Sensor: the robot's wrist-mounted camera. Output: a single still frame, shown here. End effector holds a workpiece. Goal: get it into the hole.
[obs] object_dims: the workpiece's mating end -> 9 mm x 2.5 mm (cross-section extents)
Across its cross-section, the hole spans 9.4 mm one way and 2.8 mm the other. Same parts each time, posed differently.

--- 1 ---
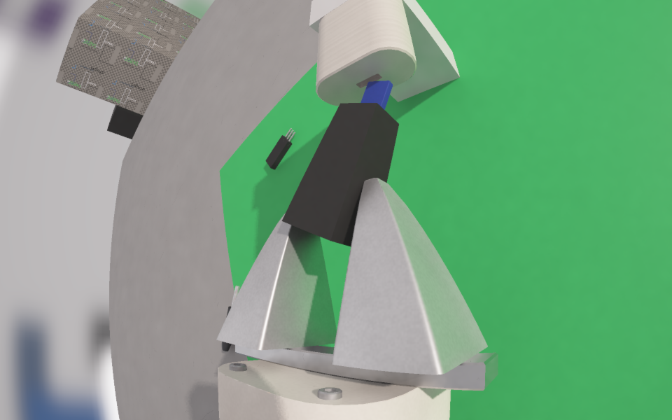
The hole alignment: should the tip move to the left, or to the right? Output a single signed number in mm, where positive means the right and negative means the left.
-4

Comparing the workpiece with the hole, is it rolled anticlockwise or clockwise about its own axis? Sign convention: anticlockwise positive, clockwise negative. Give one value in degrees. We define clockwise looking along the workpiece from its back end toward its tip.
-2

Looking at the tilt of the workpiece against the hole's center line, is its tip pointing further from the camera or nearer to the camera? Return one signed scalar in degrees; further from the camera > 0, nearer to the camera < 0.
-12

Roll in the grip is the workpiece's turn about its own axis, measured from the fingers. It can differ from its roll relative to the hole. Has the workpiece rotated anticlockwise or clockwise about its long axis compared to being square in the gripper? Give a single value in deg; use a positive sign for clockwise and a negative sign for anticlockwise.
2

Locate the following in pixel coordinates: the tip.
(380, 82)

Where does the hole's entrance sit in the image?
(368, 81)

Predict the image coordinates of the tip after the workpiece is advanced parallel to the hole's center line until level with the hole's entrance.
(379, 76)

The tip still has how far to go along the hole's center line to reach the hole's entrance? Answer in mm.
3 mm

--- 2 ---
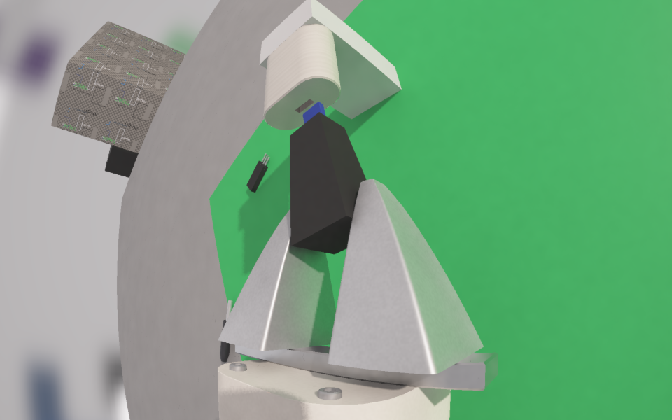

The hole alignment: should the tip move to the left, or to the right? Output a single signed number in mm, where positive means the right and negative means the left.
-3

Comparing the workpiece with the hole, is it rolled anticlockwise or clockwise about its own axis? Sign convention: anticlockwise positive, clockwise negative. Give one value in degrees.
-2

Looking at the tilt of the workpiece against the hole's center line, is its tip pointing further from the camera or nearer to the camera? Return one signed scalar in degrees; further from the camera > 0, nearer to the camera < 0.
5

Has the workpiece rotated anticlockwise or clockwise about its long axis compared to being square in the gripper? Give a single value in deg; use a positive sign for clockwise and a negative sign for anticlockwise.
0

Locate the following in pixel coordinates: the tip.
(312, 109)

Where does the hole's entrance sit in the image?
(304, 106)

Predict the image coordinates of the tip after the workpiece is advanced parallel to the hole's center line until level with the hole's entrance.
(311, 94)

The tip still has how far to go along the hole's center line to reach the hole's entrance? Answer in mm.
8 mm

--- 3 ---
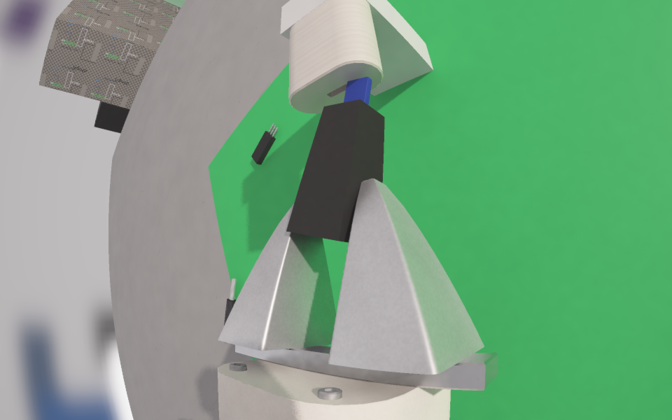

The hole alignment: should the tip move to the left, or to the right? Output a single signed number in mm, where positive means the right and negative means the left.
-8

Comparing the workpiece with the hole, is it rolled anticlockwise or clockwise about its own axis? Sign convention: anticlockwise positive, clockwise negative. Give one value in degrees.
0

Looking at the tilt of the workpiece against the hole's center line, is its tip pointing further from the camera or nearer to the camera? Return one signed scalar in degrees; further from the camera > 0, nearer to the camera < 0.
-7

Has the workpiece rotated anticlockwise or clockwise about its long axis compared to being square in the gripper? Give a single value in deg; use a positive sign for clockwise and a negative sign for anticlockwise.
0

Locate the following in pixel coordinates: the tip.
(359, 80)

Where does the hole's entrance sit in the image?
(338, 90)

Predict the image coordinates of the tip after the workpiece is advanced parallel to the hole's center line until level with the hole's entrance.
(359, 77)

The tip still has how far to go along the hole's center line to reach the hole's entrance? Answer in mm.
1 mm

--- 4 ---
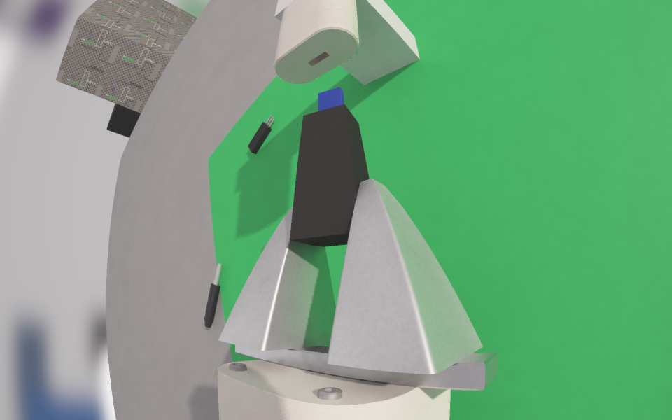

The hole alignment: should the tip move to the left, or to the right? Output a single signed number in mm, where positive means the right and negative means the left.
-5

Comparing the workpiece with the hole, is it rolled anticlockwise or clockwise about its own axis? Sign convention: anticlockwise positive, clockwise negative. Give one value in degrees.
-17

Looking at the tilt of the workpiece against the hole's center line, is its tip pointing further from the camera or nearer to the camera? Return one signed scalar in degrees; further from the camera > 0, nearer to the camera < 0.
-3

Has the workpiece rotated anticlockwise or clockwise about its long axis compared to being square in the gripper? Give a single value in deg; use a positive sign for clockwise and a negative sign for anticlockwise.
17

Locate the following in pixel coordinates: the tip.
(330, 91)

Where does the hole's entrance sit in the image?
(318, 59)

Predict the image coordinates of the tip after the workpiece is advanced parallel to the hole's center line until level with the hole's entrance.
(330, 59)

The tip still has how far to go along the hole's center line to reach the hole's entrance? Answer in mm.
17 mm

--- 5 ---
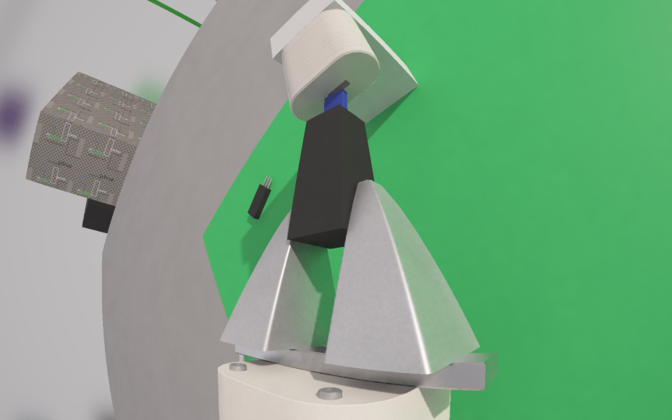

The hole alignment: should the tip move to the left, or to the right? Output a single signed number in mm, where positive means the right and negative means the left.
2

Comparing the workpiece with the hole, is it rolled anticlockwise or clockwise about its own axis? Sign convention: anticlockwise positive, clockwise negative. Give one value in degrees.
0

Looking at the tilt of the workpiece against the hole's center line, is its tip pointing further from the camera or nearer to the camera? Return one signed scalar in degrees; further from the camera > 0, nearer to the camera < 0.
-8

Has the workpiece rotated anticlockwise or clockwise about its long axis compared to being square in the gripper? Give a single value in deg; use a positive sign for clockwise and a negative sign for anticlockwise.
0

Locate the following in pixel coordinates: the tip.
(335, 95)

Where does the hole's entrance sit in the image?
(338, 89)

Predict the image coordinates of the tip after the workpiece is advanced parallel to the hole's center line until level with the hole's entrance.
(334, 92)

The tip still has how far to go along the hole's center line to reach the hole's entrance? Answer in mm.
1 mm

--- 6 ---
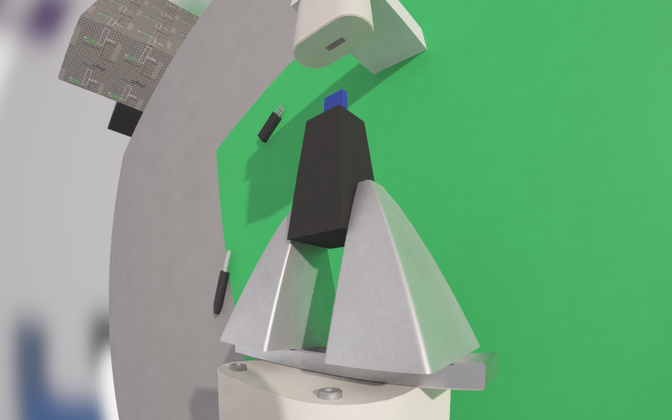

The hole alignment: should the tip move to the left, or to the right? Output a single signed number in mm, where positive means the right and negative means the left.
0

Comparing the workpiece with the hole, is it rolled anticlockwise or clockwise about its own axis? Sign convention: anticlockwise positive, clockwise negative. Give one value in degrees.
0

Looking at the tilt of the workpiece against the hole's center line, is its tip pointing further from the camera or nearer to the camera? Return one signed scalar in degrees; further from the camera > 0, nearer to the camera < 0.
0

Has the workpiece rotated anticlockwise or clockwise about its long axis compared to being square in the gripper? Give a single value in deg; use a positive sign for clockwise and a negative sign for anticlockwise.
0

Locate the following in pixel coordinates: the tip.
(335, 95)

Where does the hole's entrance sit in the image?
(335, 44)

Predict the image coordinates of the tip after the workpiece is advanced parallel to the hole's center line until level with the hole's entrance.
(335, 44)

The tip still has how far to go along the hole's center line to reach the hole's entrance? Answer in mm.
28 mm

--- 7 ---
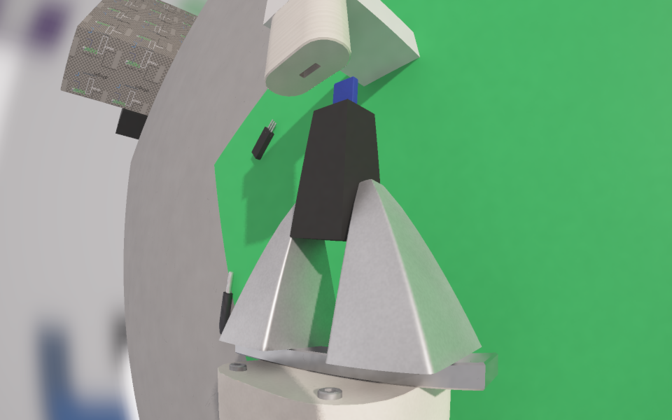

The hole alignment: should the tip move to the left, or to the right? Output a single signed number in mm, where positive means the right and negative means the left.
-13

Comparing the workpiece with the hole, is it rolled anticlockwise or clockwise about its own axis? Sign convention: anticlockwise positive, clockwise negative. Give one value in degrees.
-1

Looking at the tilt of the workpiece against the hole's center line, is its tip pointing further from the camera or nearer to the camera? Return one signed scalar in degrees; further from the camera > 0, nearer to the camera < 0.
-9

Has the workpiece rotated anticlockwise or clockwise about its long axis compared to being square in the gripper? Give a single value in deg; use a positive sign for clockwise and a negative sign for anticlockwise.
-3

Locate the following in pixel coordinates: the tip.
(345, 81)

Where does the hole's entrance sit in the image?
(309, 70)

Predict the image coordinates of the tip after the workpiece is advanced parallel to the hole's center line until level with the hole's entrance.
(344, 61)

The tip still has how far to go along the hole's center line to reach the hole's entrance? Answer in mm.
10 mm

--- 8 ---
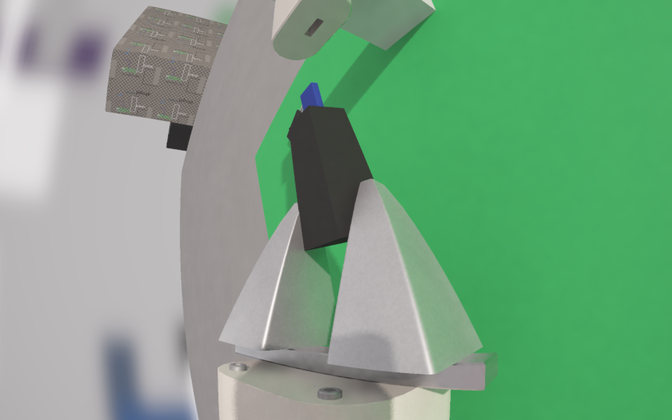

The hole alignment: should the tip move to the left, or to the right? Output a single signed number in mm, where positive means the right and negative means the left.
3

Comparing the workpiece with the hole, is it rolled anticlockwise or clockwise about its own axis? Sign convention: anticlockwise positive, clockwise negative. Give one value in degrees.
3

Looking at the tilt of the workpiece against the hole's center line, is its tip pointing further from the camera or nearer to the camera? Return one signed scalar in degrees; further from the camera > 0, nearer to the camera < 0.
-6

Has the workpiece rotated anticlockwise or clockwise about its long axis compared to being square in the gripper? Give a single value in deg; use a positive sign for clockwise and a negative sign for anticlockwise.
-17

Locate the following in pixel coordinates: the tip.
(308, 89)

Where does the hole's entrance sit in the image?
(313, 27)

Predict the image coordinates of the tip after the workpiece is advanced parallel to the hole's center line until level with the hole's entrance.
(307, 47)

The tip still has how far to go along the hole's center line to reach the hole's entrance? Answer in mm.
22 mm
